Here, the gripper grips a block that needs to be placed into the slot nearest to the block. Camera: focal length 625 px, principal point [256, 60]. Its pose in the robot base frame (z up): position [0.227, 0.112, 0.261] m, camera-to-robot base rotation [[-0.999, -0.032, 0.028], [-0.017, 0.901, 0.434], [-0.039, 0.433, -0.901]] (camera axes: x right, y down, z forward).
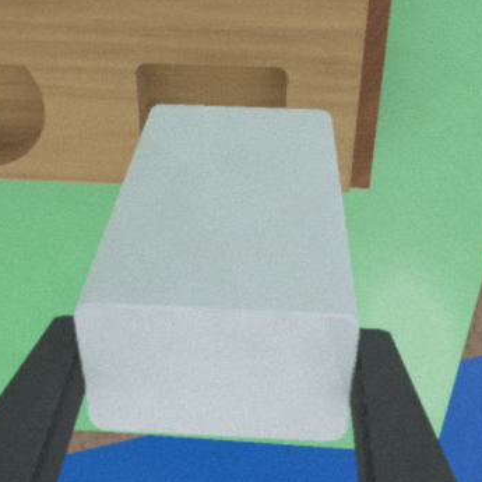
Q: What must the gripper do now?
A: Move the block 0.0100 m to the left and 0.0069 m away from the viewer. Then push it straight in.
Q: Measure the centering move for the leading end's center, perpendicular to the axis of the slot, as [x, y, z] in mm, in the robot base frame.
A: [10.9, 5.5, 0.0]
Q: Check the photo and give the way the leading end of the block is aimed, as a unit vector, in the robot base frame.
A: [0.00, 0.00, -1.00]
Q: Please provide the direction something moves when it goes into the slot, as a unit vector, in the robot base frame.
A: [0.00, 0.00, -1.00]
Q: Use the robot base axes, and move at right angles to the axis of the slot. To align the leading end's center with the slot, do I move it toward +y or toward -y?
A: +y
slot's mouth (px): [212, 111]
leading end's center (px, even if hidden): [240, 158]
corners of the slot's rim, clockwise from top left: [134, 62], [288, 67], [284, 156], [141, 151]
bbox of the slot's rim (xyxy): [134, 62, 288, 156]
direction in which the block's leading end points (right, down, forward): [0.04, -0.43, 0.90]
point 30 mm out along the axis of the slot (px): [201, 166]
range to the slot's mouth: 19.8 cm
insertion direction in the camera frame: [0.04, -0.43, 0.90]
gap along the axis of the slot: 0.0332 m
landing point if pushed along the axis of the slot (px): [246, 97]
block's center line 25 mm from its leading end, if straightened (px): [233, 221]
